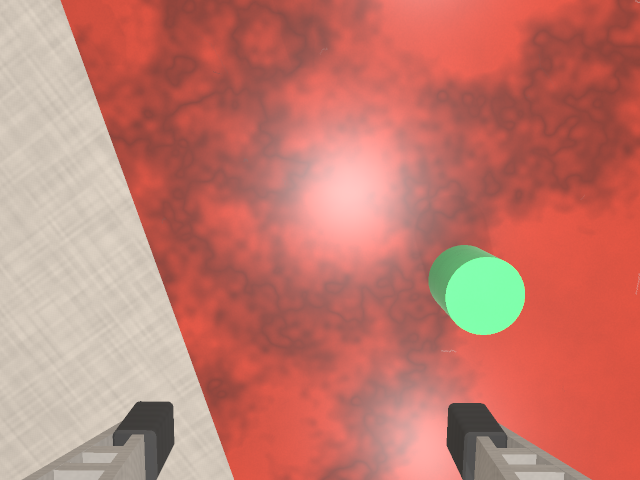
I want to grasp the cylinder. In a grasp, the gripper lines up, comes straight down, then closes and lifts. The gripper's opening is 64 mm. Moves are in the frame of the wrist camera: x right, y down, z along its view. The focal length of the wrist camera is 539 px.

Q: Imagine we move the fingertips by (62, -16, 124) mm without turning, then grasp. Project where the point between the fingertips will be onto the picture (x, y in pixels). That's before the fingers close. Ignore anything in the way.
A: (448, 299)

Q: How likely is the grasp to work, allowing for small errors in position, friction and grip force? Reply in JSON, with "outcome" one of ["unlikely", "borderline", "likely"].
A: {"outcome": "likely"}
